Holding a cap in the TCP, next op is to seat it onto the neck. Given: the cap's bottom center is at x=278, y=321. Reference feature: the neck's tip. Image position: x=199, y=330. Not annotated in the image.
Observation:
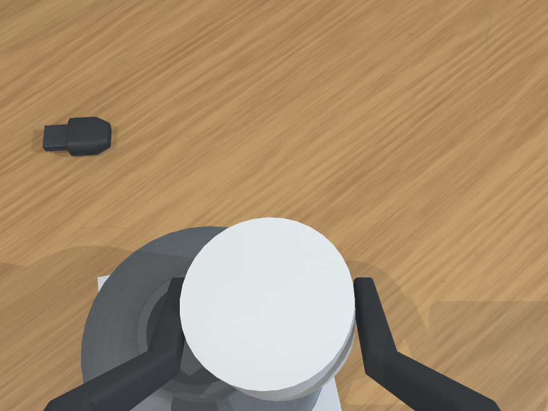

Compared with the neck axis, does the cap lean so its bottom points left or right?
Right
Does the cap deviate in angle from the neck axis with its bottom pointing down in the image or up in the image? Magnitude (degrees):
0.3° up
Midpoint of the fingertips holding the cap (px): x=272, y=290
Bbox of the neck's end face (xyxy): [137, 270, 261, 394]
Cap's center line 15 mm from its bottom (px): x=271, y=309
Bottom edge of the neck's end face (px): x=196, y=395
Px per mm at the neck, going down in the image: 3.3
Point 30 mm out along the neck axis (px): x=186, y=305
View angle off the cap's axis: 14.4°
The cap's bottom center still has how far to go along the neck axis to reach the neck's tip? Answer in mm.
Unclear from nearly end-on: roughly 3 to 23 mm. A side view would settle it.
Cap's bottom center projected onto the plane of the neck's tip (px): x=278, y=329
